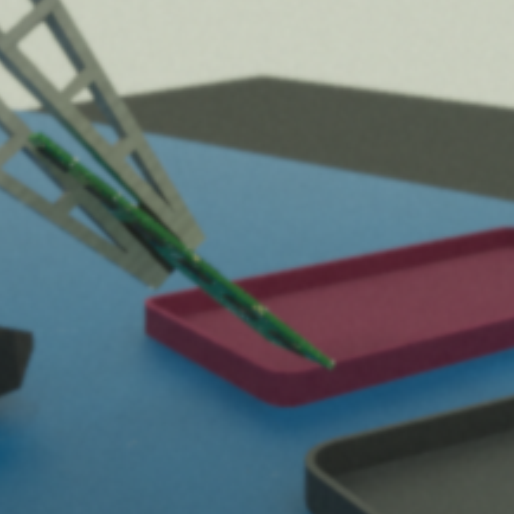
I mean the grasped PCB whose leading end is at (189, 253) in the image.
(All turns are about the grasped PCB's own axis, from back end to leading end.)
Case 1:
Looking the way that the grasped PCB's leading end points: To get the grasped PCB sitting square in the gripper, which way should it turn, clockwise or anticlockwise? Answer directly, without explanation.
Anticlockwise

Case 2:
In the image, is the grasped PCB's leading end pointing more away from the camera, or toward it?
Toward

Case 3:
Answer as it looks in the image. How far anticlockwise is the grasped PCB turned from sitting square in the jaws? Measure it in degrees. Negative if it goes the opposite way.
+8
